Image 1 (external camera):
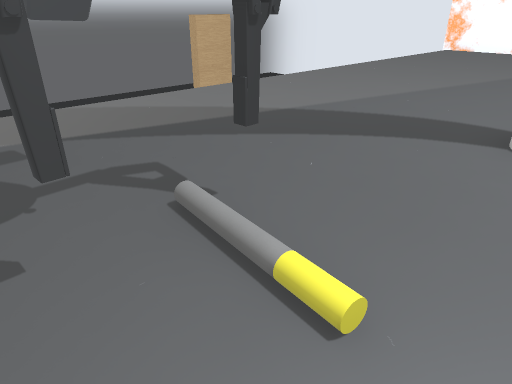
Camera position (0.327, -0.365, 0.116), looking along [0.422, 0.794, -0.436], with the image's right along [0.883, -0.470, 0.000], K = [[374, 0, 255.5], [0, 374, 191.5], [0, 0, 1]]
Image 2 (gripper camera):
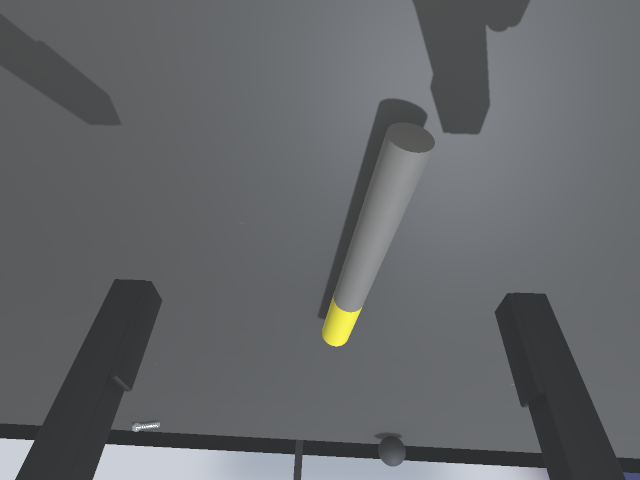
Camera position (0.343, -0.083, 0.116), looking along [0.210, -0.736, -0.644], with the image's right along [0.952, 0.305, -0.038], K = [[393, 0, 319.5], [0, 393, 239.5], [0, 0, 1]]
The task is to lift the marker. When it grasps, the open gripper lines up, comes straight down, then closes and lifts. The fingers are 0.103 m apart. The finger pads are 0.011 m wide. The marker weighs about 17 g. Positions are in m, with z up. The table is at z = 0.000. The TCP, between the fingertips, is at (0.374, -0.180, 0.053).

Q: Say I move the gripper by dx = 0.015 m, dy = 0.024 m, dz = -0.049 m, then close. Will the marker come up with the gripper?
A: Yes
